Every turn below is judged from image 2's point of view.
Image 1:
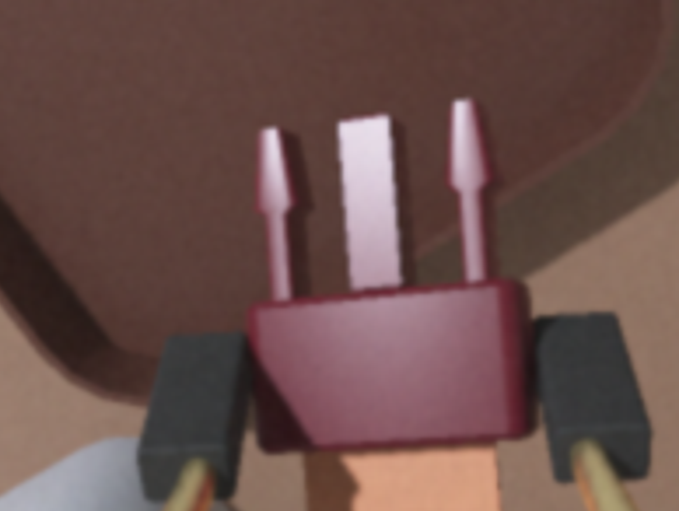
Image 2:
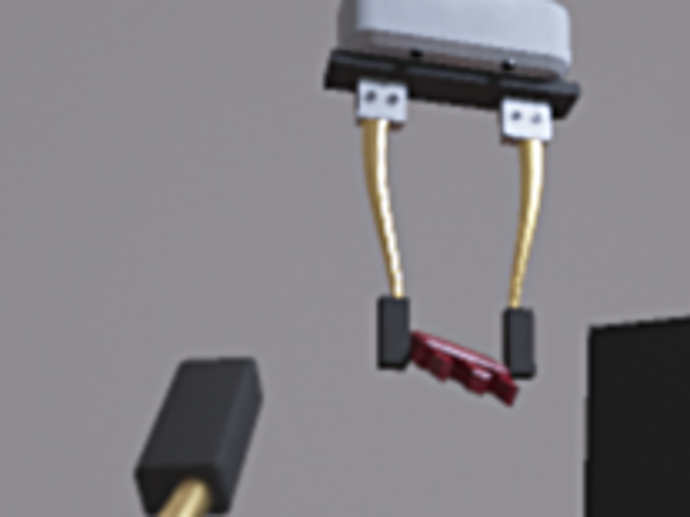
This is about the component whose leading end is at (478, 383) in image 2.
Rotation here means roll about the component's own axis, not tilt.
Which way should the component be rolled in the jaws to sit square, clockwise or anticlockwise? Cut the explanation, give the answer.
Anticlockwise

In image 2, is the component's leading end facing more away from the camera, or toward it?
Toward
